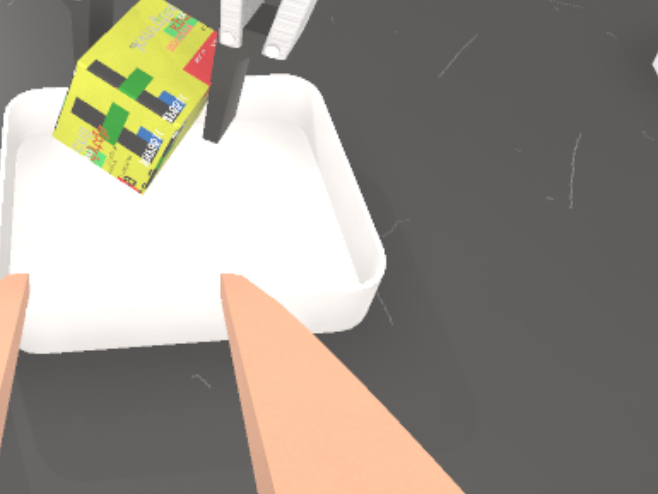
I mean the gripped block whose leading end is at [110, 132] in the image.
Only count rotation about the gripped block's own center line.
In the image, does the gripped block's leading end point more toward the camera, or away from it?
Toward

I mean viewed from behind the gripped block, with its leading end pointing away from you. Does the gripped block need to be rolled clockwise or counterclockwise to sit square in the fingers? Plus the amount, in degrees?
Clockwise, 17 degrees

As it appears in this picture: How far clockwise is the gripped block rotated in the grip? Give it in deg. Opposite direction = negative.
+17

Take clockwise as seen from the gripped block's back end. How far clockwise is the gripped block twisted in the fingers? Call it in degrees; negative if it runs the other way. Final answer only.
-17

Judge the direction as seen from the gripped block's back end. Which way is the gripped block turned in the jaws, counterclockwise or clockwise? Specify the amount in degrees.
Counterclockwise, 17 degrees
